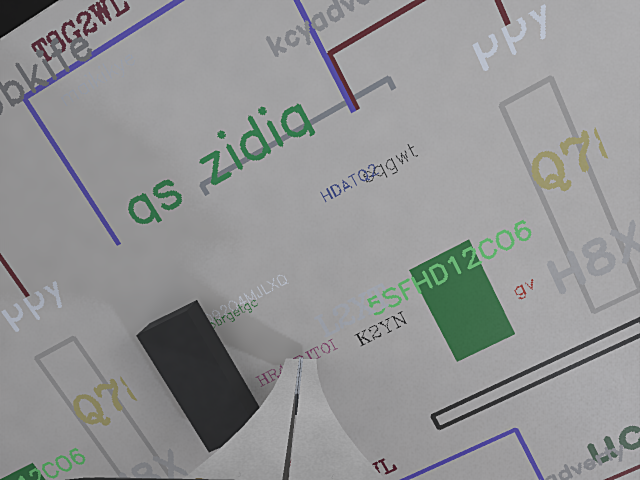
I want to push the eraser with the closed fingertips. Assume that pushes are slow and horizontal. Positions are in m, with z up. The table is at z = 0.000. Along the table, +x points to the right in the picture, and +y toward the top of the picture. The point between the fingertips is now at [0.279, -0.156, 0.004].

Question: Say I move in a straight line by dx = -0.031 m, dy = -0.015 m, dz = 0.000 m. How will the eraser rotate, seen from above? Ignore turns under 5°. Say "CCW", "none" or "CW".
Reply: CW

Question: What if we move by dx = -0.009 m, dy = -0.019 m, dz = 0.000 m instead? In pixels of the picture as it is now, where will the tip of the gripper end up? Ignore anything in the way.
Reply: [280, 408]
